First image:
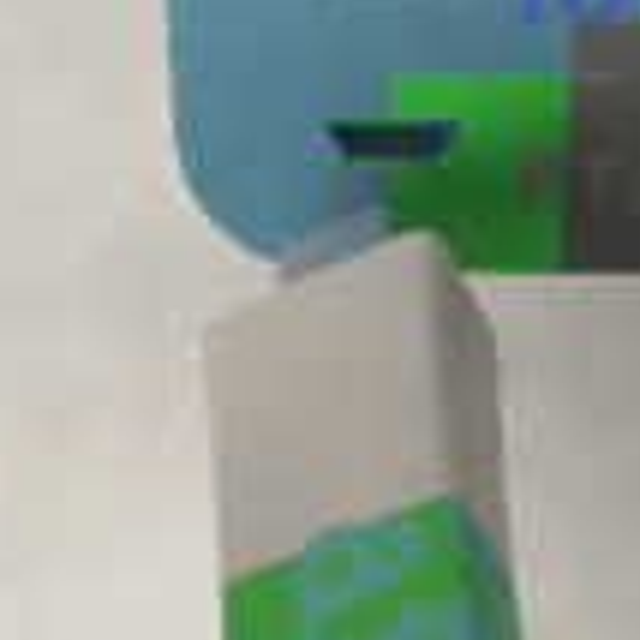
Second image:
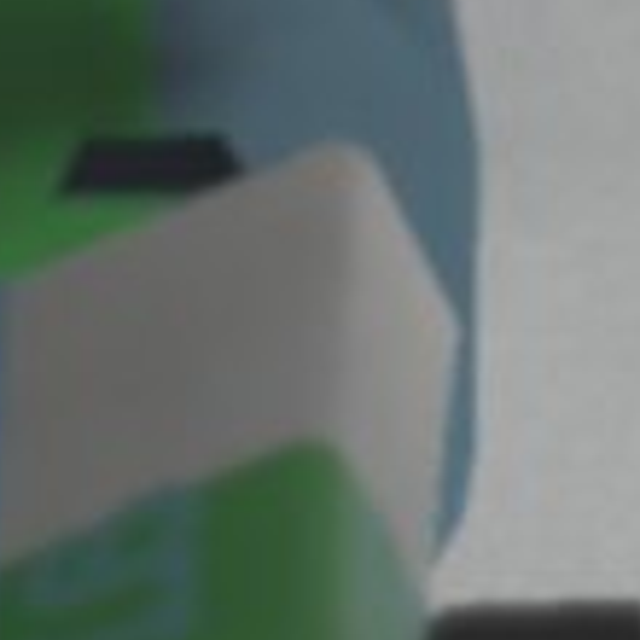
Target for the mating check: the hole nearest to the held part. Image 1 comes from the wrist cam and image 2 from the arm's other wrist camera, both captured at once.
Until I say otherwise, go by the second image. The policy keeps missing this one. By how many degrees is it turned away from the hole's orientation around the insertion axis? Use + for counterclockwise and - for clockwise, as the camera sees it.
25°
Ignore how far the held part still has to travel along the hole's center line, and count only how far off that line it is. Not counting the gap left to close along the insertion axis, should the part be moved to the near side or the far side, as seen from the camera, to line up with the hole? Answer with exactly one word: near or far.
far
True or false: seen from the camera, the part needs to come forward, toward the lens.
False
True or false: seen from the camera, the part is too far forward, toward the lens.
True
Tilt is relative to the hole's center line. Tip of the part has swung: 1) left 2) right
2
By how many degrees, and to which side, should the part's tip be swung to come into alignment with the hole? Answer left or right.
2 degrees, left
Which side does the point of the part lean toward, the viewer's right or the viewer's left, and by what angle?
The viewer's right, 2°
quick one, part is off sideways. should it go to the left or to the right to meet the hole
to the left
